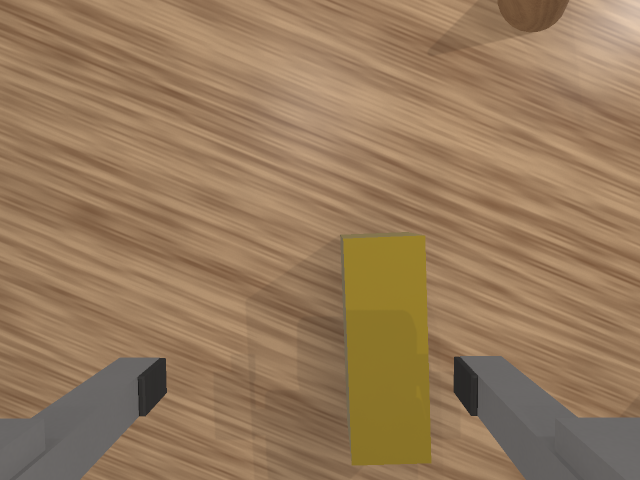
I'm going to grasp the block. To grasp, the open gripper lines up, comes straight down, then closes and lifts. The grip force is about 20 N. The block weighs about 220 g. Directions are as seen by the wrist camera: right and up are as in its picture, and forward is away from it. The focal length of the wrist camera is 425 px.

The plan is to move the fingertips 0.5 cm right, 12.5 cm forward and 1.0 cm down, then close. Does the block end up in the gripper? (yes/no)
no

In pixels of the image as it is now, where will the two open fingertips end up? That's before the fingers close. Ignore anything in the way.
(249, 326) and (395, 325)
